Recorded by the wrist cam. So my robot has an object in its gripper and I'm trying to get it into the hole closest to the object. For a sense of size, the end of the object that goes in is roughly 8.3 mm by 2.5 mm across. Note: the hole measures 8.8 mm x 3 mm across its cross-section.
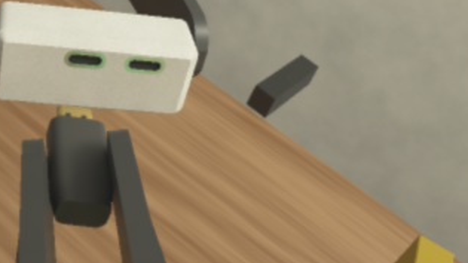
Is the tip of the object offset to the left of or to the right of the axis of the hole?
left

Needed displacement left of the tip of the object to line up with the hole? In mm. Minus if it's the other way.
-4.1

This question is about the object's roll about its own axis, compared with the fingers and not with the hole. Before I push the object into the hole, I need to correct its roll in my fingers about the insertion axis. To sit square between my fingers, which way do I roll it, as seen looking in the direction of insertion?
Counterclockwise

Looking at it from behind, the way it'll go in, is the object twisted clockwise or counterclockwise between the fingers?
clockwise

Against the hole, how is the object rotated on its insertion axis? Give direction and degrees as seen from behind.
Clockwise 4.9°

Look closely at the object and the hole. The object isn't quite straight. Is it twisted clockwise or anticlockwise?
clockwise

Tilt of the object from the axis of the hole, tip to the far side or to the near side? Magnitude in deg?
0.0°
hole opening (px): [85, 59]
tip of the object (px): [73, 110]
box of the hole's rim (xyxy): [68, 53, 102, 65]
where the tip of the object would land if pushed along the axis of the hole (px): [69, 61]
